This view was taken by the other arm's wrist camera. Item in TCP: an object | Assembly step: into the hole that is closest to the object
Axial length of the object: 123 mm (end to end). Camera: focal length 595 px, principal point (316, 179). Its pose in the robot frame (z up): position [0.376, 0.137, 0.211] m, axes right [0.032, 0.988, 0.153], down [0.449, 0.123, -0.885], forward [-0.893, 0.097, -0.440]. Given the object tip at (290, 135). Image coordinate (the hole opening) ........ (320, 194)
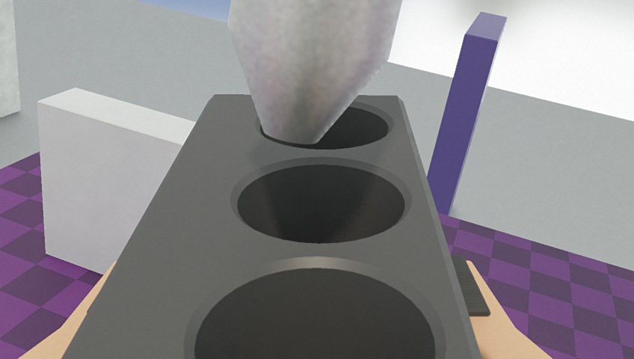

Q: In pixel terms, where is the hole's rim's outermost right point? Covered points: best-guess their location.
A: (404, 193)
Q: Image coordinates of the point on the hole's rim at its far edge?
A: (318, 159)
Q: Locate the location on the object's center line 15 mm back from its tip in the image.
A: (307, 51)
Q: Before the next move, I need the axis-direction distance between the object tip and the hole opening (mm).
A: 13.1
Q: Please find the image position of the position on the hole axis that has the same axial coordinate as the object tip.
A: (320, 130)
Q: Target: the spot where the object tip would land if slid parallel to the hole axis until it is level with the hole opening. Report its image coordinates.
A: (292, 200)
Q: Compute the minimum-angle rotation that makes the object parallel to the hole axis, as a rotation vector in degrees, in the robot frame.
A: [12, 9, 1]
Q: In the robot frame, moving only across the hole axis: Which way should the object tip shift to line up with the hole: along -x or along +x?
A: -x
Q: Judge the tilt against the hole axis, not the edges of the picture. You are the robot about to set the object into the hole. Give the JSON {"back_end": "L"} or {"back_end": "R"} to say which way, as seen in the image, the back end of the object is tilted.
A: {"back_end": "R"}
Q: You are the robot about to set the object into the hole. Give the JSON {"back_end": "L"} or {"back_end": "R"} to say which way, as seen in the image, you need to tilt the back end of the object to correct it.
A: {"back_end": "L"}
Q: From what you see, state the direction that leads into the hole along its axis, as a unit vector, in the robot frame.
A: [0.00, 0.16, -0.99]
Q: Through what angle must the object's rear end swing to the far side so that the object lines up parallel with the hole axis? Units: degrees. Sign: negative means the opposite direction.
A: -9
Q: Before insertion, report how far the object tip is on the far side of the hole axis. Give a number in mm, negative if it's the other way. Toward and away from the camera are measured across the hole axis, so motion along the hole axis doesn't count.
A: -2.1
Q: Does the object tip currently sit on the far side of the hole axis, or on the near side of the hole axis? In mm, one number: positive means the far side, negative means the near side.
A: -2.1
